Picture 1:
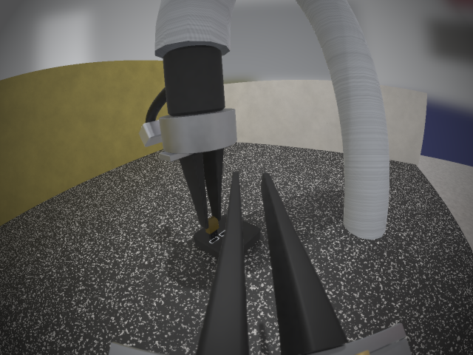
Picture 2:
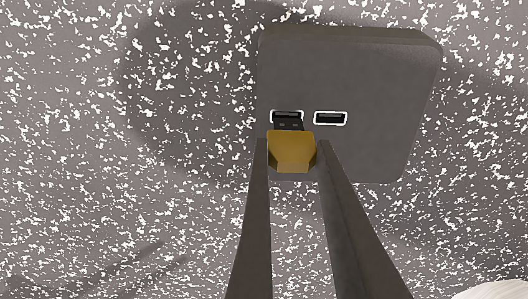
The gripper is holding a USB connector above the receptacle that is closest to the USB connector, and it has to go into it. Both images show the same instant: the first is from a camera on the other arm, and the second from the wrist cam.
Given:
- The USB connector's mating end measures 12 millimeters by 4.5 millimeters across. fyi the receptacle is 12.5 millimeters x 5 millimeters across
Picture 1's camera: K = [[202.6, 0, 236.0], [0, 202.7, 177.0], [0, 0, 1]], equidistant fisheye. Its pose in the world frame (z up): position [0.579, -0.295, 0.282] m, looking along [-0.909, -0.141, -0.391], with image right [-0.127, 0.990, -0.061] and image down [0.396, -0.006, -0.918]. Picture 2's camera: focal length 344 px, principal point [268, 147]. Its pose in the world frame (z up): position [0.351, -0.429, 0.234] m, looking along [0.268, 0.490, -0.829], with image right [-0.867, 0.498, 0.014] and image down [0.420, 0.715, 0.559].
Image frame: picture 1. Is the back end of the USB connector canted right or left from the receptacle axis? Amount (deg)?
0°
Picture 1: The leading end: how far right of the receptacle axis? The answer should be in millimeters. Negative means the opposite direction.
0.0
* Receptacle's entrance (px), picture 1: [214, 240]
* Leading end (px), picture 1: [213, 237]
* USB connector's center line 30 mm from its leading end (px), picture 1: [210, 218]
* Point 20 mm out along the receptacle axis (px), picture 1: [212, 228]
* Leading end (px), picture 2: [287, 122]
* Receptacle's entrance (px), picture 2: [286, 116]
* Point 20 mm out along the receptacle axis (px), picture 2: [289, 142]
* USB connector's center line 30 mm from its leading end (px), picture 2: [292, 166]
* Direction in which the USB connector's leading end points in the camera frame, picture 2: [-0.01, -0.56, 0.83]
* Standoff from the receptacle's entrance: 5.1 mm
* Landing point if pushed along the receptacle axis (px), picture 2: [286, 116]
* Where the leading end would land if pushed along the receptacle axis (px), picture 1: [214, 240]
